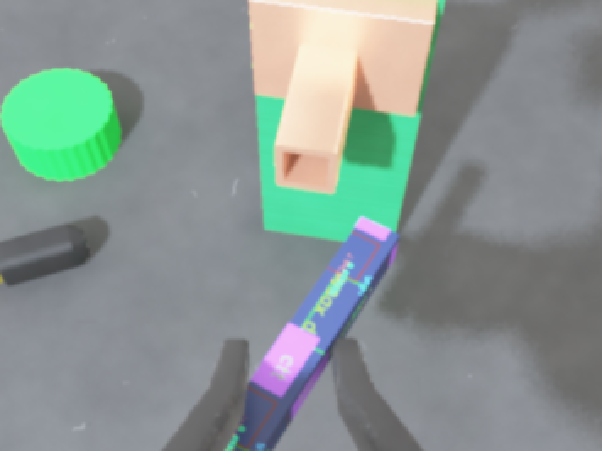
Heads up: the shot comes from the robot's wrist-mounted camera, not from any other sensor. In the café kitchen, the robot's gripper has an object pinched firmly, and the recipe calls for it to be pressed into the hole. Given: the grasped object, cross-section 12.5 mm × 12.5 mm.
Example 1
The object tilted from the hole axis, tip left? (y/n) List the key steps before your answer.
Tip at (379, 237)
50 mm back along its center line: (293, 368)
If it were straight, that would be at (355, 389)
The difference has a component of 65.2 px left
At about 3.72 px/mm, that's 65.2 / 3.72 = 17.5 mm
Its back end leans asin(17.5 / 50) = 20° that way, so its tip points right
=> No
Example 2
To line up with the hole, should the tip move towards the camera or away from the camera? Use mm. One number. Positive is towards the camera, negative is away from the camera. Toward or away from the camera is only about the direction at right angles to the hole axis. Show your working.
Tip at (379, 237), hole at (305, 170)
Gap along the axis ≈ 23.0 mm
Pushed straight in, it lands at (388, 177)
Its miss has a component of 7.7 px towards the camera
Scale that way ≈ 2.09 px/mm
Offset = 7.7 / 2.09 = 3.7 mm
=> -3.7
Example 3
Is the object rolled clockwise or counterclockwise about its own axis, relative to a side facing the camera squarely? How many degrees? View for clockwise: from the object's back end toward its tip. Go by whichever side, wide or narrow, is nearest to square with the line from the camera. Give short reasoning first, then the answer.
Across its tip, its midline runs from (362, 229) to (396, 245)
Square to the camera, that would run from (362, 226) to (395, 247)
So it's rolled about 13° counterclockwise
=> 13 deg counterclockwise
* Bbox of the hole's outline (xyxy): [283, 151, 328, 187]
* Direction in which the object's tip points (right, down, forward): [0.51, -0.76, 0.40]
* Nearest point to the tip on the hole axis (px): (292, 228)
